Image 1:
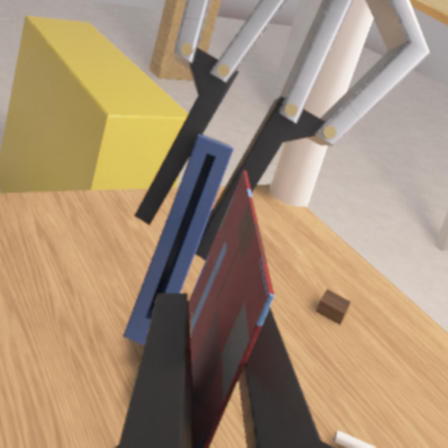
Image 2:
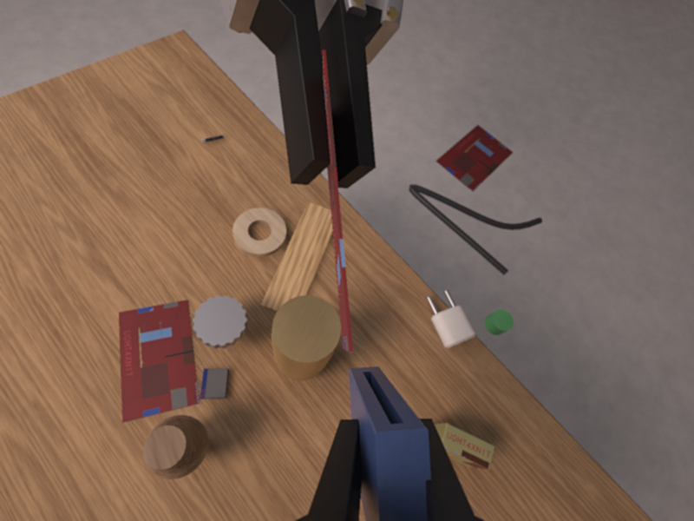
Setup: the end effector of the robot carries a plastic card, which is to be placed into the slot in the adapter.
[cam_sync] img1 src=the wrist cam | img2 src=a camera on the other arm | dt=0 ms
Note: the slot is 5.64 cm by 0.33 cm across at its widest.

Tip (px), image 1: (210, 251)
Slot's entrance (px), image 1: (181, 236)
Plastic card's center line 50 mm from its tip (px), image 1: (209, 334)
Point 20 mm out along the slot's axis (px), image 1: (178, 248)
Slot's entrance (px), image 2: (378, 391)
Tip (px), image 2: (347, 350)
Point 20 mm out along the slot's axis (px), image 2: (375, 328)
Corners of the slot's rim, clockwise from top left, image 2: (362, 372), (370, 371), (403, 423), (390, 424)
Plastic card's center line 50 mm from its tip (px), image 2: (333, 199)
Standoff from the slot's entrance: 0.0138 m
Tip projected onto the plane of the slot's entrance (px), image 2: (349, 395)
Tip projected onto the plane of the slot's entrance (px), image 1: (210, 242)

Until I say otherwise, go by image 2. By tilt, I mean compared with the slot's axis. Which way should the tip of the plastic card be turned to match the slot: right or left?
Left

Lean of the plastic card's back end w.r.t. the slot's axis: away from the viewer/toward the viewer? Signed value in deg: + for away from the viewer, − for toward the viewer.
8

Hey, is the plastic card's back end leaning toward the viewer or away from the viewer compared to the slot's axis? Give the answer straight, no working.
Away

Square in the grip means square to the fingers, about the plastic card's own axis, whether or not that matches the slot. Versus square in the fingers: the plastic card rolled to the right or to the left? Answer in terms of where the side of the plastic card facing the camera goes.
Left

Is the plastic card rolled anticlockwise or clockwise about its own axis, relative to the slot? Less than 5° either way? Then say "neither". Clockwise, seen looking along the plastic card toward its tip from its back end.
neither

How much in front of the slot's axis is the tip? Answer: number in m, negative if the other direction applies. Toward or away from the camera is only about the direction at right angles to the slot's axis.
0.0026

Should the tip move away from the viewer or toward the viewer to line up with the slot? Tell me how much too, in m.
Away, 0.0026 m

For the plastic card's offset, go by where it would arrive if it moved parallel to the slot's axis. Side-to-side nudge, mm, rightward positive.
9.3 mm

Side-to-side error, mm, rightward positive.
-9.3 mm

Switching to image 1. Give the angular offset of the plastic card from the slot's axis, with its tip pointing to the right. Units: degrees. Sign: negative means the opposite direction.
1
